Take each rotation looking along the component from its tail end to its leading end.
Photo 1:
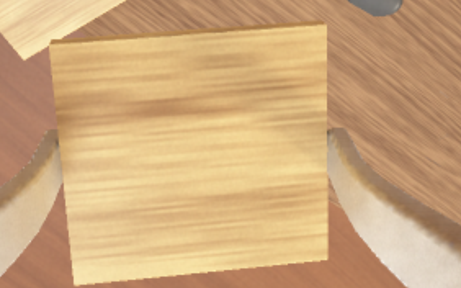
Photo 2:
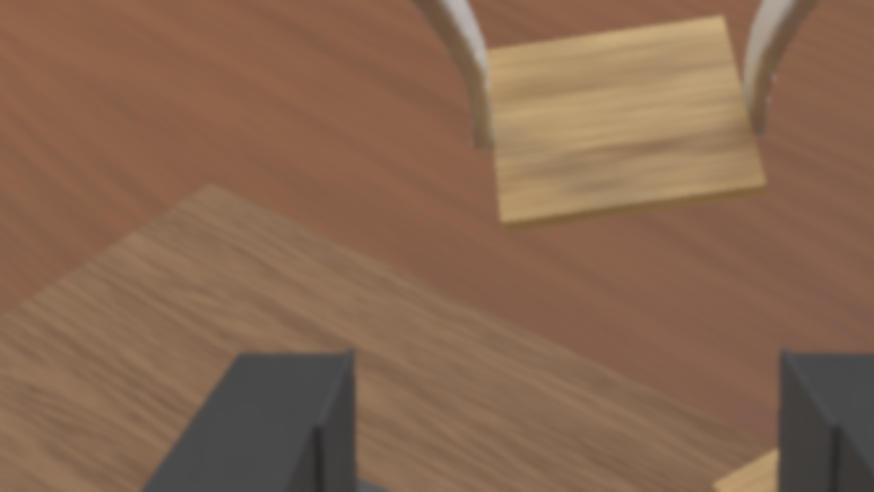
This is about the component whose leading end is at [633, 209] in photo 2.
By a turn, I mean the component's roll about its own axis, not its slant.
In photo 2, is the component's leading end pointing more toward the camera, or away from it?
toward
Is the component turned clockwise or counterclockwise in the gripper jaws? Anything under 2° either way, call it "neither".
clockwise
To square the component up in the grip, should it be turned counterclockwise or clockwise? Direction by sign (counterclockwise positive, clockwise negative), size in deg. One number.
+5
